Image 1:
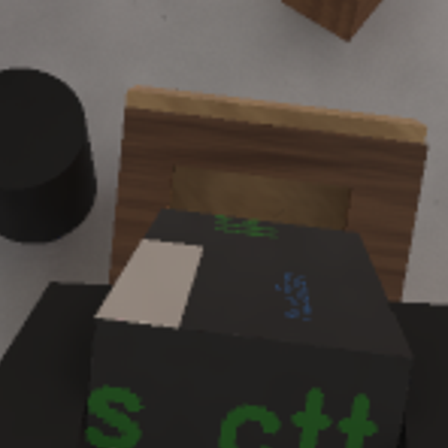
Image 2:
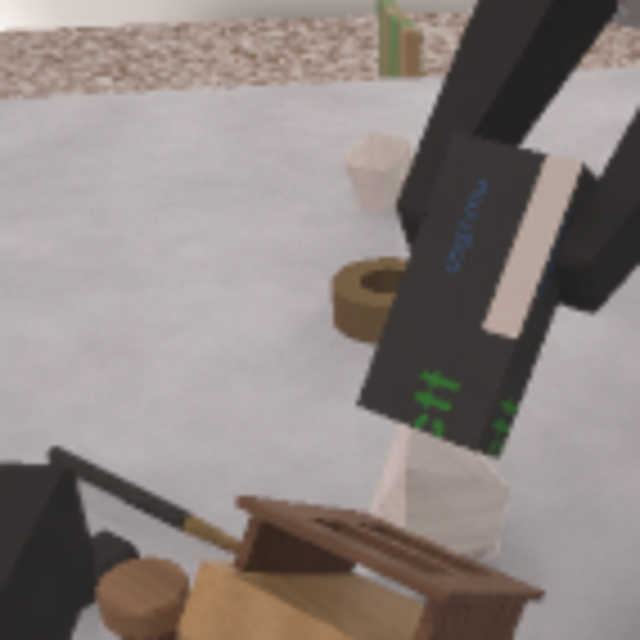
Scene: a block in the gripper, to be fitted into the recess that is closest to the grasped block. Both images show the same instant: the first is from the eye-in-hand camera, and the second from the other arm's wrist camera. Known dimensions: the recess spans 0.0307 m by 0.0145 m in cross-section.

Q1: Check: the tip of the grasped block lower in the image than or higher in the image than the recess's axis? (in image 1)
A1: lower
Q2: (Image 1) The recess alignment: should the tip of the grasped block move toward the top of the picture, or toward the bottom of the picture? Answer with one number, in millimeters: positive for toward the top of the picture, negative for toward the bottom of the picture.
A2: 2.1
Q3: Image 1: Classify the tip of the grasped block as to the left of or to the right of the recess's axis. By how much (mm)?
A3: left, 0.1 mm
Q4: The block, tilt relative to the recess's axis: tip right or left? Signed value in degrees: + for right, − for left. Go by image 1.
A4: 0
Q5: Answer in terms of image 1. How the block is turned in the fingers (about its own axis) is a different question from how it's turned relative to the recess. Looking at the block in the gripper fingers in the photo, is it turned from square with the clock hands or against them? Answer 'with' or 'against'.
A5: with
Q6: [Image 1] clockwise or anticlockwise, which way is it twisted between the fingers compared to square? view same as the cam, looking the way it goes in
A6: clockwise
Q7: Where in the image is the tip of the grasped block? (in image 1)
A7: (254, 262)
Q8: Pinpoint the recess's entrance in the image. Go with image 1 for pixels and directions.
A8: (256, 217)
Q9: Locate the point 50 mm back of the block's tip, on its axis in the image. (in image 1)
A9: (246, 373)
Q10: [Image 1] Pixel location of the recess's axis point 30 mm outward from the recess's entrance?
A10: (254, 256)
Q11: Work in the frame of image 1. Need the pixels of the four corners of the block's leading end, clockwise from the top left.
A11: (161, 207), (358, 232), (345, 316), (153, 291)
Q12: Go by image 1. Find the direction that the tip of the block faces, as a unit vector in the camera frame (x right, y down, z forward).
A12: [0.06, -0.26, 0.96]
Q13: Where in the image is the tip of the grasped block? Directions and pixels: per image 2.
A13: (427, 432)
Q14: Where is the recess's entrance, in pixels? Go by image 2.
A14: (381, 545)
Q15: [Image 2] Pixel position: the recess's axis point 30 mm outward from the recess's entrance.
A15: (431, 408)
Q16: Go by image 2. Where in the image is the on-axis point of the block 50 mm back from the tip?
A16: (513, 198)
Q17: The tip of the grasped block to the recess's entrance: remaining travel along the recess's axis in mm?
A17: 25.2 mm
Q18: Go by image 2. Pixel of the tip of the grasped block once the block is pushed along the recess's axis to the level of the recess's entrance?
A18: (385, 545)
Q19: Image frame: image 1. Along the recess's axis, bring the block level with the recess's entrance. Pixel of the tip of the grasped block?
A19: (256, 229)
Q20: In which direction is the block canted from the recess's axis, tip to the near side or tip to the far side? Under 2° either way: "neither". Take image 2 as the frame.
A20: neither
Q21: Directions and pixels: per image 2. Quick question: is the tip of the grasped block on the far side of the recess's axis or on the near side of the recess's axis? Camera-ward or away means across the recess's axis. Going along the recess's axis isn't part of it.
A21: far side
